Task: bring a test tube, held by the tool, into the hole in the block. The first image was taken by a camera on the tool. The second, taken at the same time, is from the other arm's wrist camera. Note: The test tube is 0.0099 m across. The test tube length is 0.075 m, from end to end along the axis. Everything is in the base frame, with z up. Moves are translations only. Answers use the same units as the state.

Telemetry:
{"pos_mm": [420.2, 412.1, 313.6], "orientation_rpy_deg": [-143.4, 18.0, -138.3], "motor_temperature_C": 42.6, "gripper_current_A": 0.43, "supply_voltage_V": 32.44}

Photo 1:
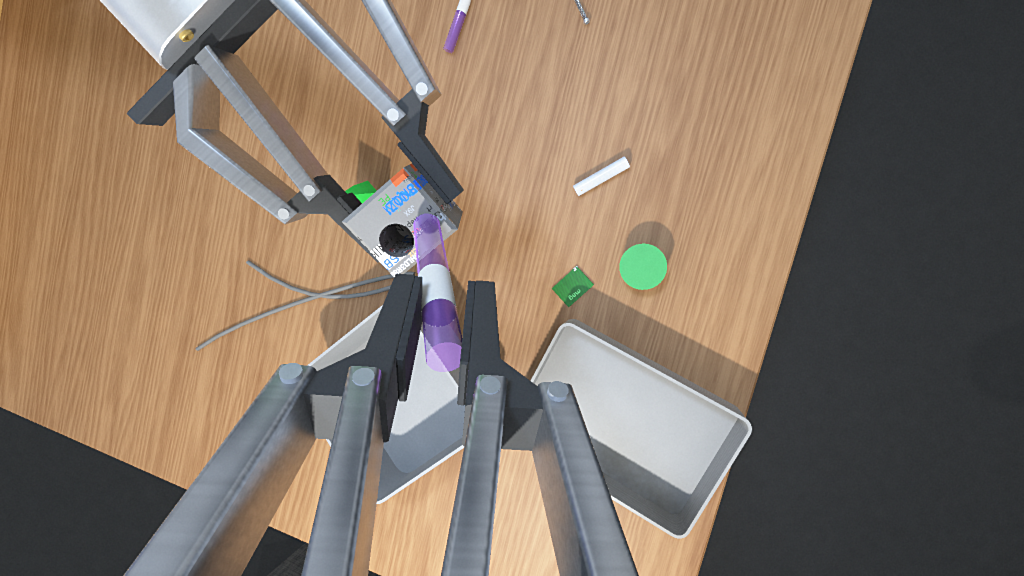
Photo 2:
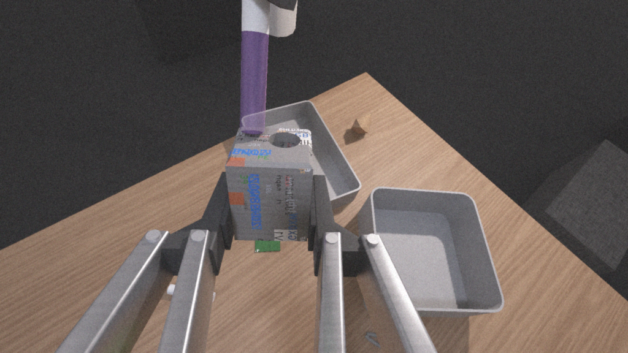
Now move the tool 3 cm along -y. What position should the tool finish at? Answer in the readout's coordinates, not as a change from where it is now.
[420.2, 382.1, 313.6]
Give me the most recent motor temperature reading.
42.6 C
